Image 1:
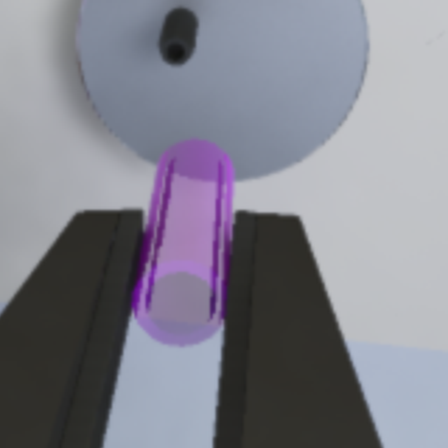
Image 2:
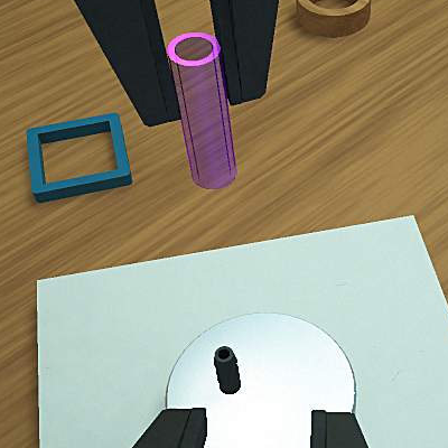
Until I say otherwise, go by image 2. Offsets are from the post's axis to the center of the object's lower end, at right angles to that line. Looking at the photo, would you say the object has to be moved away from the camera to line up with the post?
No
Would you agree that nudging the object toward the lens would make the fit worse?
No
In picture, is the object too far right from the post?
Yes
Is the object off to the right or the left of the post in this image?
The right
